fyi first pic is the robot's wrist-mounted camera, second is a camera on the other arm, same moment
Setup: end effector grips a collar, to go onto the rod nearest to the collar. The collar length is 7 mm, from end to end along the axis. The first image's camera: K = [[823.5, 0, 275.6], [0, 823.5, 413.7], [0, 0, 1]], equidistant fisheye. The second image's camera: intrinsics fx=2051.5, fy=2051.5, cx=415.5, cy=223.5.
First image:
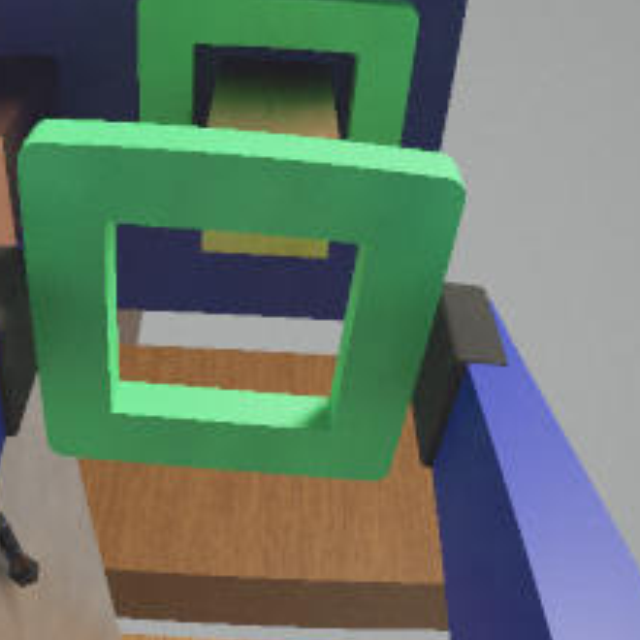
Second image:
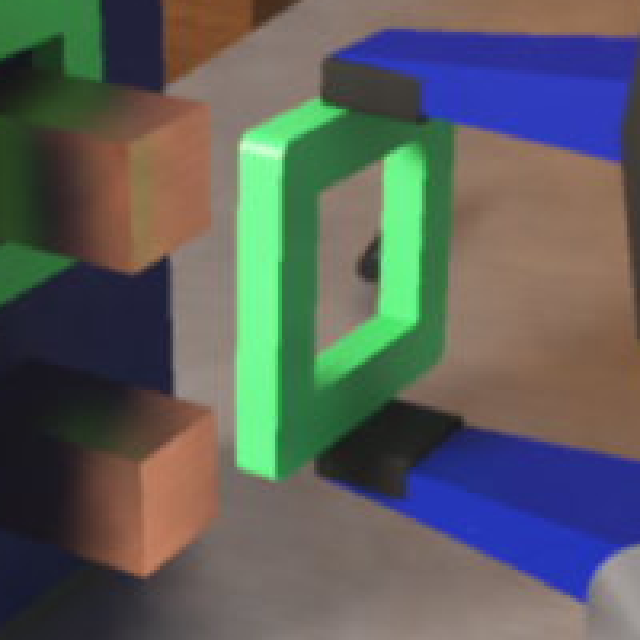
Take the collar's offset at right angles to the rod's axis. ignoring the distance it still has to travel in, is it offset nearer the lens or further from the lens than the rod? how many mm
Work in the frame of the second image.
further from the lens, 2.3 mm

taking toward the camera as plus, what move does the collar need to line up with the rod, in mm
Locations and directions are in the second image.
+2.3 mm

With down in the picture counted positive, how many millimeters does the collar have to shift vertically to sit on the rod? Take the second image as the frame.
-4.3 mm

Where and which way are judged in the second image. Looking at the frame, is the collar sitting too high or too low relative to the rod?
Too low

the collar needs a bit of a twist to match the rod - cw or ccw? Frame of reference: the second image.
ccw

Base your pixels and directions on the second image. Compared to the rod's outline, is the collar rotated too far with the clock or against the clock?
with

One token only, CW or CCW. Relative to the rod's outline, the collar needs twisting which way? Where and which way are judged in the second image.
CCW
